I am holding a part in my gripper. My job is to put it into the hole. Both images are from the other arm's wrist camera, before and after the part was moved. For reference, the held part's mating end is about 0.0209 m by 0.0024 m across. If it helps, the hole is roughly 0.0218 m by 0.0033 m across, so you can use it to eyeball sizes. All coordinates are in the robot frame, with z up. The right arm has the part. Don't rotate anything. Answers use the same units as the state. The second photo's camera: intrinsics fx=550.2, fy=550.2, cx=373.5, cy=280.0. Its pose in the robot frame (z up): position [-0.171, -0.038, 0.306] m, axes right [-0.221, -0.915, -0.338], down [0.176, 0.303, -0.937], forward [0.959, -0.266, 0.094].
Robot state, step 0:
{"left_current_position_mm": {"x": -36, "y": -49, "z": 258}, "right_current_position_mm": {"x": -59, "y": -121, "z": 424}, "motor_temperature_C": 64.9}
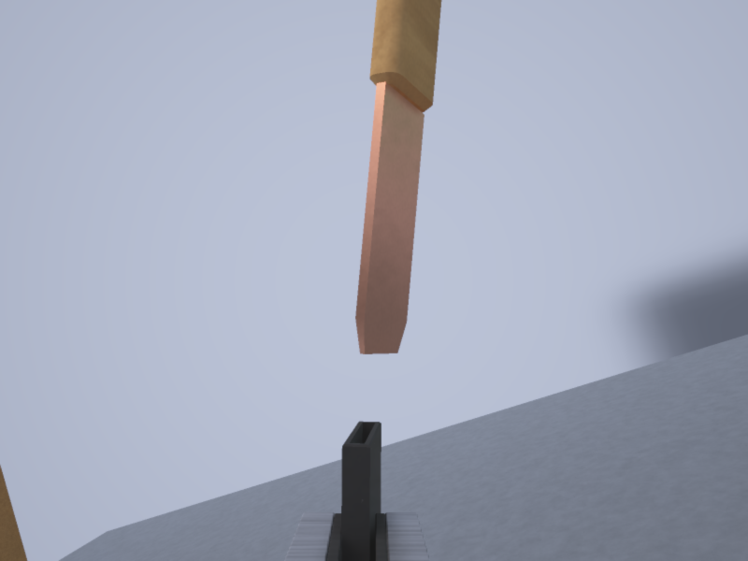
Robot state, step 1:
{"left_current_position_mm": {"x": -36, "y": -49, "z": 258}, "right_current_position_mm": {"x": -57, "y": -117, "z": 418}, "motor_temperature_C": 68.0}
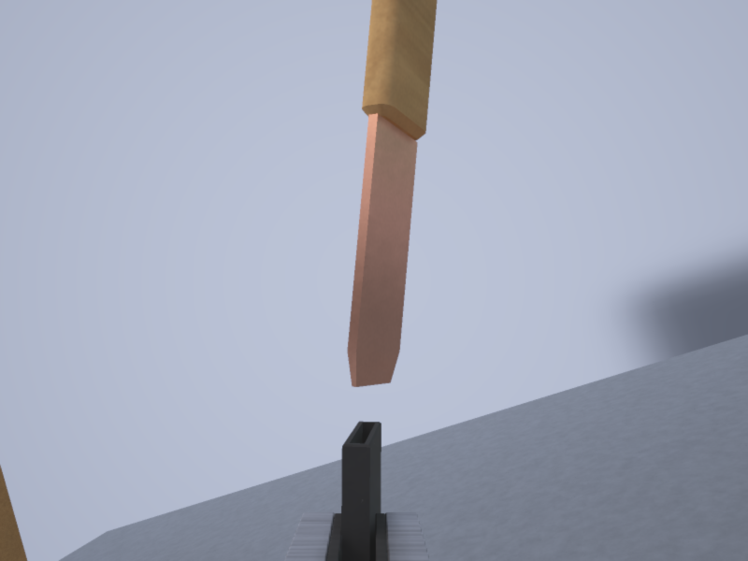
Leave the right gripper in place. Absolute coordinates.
{"x": -57, "y": -117, "z": 418}
